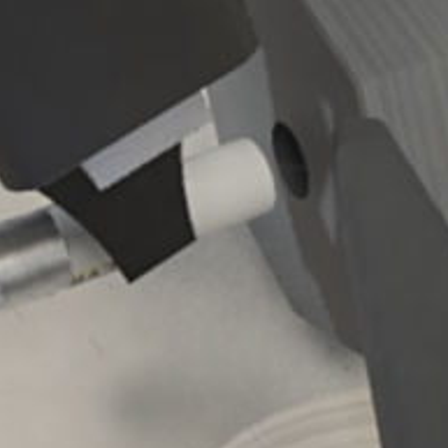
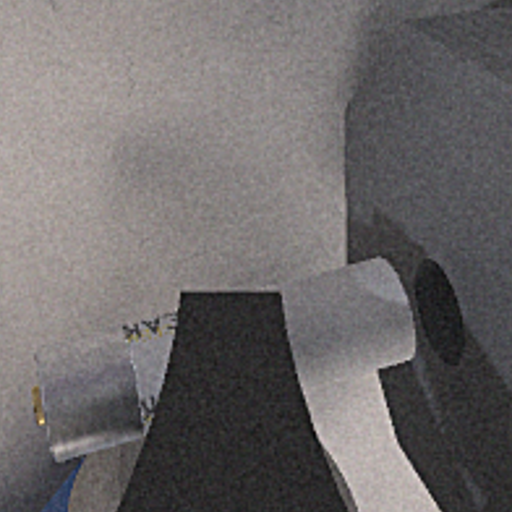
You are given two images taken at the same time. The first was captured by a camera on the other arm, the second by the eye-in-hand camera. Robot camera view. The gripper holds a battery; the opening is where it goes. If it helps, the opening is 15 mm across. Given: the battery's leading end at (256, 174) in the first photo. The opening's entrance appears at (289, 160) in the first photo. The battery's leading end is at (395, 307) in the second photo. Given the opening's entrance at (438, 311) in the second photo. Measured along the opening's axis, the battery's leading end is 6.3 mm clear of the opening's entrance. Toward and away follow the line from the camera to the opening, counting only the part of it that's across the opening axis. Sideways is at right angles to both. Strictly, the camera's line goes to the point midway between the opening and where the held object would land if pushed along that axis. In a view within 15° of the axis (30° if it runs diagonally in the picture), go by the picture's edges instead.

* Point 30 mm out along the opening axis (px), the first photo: (135, 213)
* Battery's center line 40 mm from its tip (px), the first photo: (45, 251)
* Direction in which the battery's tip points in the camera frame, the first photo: [0.86, -0.25, 0.45]
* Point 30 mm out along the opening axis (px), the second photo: (238, 354)
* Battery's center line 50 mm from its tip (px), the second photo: (44, 404)
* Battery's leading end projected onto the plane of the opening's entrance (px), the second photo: (435, 298)
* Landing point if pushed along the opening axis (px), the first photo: (287, 163)
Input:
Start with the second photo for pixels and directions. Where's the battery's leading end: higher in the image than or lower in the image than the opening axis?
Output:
Higher
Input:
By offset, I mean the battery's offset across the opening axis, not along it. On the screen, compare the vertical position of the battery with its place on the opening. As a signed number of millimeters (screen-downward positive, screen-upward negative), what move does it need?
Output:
+1.7 mm
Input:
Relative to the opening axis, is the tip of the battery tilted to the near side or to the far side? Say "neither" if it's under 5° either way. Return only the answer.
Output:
neither
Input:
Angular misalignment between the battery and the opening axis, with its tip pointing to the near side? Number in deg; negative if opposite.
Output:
2
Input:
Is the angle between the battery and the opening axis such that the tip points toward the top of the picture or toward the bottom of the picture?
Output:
Up
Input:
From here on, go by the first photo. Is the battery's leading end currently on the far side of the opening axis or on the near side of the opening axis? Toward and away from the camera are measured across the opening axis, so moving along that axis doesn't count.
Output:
Far side
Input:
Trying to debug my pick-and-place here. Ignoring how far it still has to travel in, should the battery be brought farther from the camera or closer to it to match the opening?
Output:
Closer
